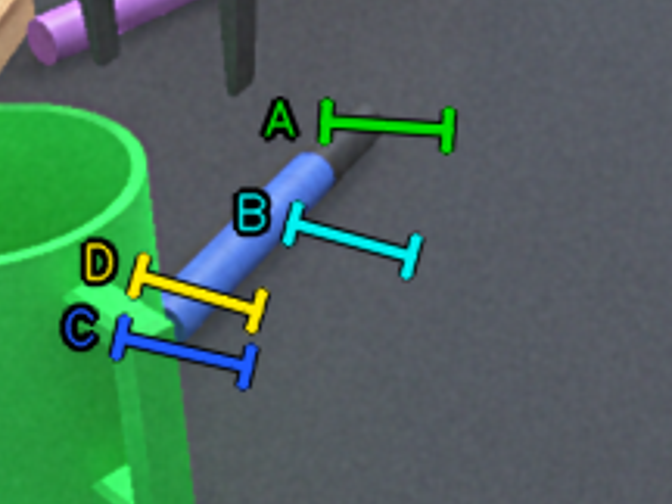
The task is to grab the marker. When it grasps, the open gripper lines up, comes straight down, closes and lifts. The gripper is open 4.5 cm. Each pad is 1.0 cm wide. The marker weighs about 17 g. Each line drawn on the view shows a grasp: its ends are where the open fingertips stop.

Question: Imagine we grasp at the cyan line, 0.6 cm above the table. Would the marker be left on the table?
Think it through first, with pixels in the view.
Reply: Open fingertips: (292, 223) and (411, 256)
Way in: a finger hits the marker at (280, 208).
Answer: Yes.
